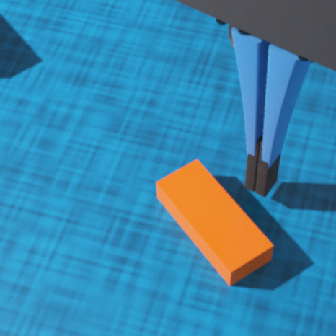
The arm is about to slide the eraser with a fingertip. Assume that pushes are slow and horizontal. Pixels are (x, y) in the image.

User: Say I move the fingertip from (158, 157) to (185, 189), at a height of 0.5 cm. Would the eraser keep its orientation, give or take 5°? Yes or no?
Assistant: Yes
